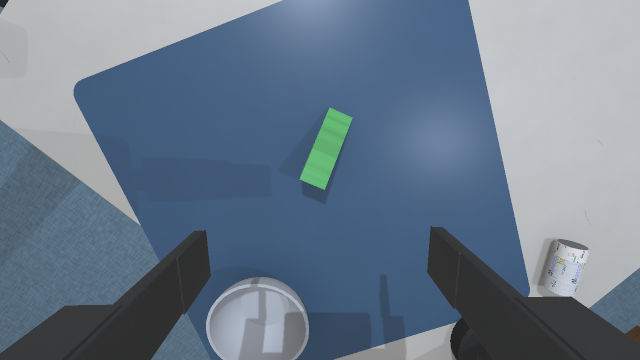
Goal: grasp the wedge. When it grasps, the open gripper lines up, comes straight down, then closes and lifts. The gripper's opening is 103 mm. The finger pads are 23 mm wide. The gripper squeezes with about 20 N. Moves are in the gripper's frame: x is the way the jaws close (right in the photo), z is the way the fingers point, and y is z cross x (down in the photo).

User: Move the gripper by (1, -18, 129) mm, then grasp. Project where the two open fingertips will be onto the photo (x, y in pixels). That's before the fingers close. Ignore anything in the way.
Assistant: (261, 167) and (375, 166)

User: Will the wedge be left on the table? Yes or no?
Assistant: No

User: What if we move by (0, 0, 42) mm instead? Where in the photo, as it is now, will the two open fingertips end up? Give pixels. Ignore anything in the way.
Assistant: (234, 221) and (401, 218)

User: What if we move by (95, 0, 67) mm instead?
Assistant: (379, 206) and (525, 204)
